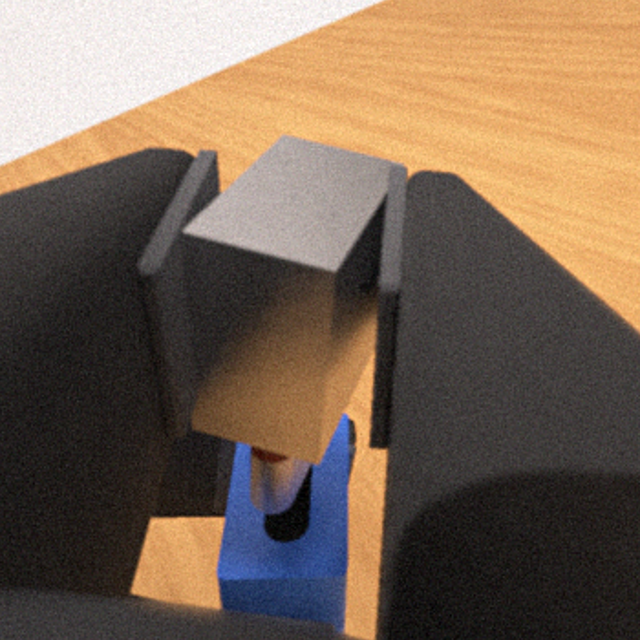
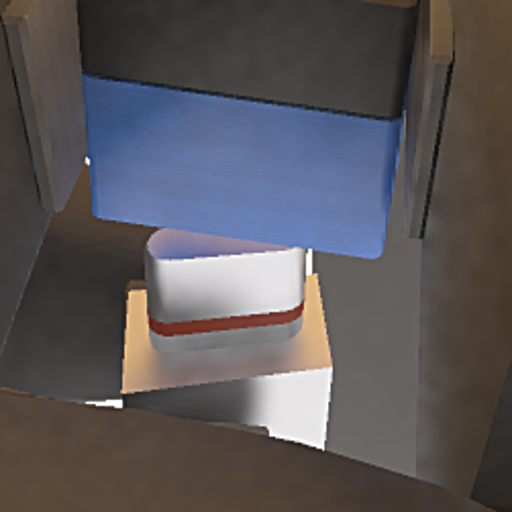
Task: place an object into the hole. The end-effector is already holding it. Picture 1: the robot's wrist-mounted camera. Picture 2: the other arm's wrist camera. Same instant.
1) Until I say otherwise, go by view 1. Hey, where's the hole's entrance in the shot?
(289, 486)
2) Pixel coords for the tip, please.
(291, 462)
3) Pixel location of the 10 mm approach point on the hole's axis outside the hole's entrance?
(288, 427)
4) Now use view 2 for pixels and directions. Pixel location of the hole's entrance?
(255, 186)
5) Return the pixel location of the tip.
(228, 238)
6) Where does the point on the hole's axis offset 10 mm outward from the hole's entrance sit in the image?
(252, 268)
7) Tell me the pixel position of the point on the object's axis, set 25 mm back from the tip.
(227, 401)
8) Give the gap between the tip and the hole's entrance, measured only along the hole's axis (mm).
7.1 mm
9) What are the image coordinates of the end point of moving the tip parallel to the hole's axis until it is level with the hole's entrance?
(229, 179)
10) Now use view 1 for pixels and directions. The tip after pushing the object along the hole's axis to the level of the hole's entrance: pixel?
(292, 503)
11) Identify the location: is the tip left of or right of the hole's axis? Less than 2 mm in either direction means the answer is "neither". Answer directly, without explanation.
neither
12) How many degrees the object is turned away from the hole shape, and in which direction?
18° clockwise
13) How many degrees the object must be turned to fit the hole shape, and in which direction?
18° counterclockwise
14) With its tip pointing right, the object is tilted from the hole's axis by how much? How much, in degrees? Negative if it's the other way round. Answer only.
-3
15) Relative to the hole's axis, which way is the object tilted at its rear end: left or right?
Right
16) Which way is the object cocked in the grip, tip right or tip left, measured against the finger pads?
Left
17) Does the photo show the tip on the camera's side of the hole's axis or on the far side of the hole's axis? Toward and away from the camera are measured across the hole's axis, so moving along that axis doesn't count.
Camera's side
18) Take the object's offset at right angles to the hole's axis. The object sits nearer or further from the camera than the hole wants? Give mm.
Nearer, 2.6 mm.
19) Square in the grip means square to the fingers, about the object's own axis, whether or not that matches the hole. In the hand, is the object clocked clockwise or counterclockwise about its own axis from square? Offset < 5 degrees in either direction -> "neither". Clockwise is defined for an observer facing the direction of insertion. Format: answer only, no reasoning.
Clockwise
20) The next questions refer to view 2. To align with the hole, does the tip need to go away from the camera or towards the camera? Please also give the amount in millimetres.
Towards, 1.0 mm
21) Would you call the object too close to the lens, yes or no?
No
